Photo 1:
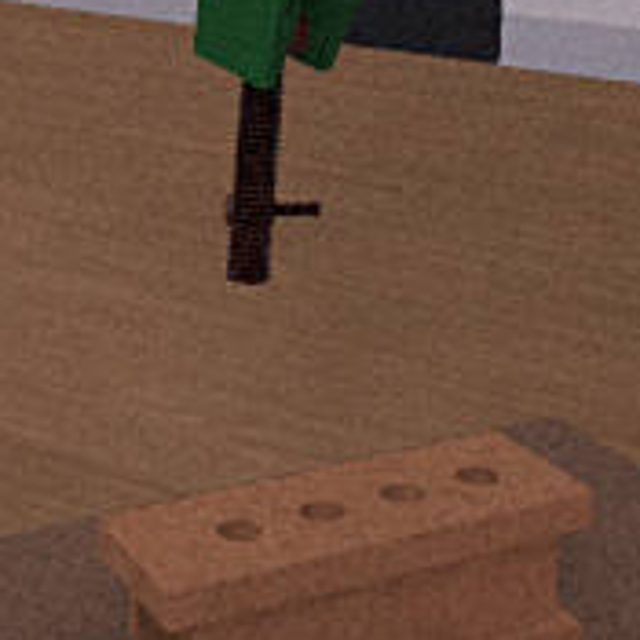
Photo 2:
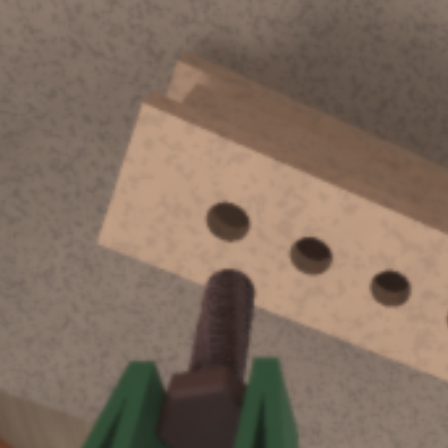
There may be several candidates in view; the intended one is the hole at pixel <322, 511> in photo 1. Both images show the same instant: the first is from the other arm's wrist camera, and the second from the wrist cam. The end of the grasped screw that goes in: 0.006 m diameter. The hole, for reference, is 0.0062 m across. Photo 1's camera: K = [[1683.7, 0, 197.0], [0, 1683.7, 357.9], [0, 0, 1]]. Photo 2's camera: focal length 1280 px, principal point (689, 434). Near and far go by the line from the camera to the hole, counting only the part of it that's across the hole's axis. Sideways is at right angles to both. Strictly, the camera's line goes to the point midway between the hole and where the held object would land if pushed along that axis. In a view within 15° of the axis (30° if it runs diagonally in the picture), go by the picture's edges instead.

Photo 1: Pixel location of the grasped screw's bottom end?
(247, 279)
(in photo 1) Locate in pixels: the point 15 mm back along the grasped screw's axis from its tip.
(255, 165)
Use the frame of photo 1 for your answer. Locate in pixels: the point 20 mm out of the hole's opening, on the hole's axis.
(325, 375)
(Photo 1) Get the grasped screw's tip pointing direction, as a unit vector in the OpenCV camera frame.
[-0.06, 0.96, 0.27]
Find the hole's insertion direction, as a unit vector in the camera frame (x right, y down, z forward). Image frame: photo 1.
[0.01, 0.93, 0.37]
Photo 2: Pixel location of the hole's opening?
(311, 256)
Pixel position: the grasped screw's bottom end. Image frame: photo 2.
(230, 289)
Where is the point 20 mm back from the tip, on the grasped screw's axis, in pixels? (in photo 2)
(218, 364)
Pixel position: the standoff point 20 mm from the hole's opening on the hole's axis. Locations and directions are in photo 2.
(289, 316)
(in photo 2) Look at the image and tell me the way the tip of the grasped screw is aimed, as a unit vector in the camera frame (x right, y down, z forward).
[-0.23, -0.51, 0.83]
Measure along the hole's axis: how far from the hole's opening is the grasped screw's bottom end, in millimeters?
32.3 mm
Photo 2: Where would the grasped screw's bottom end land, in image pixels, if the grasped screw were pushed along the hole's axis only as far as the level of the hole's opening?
(274, 194)
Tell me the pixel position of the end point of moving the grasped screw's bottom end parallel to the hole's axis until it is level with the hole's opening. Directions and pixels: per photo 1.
(247, 502)
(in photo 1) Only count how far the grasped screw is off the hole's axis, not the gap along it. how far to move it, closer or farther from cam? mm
closer, 2.5 mm
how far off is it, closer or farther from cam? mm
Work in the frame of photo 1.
farther, 2.5 mm
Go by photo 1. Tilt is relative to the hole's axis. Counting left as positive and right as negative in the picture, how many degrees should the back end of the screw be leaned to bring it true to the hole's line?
4°
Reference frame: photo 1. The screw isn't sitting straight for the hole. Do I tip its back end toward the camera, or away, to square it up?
Toward
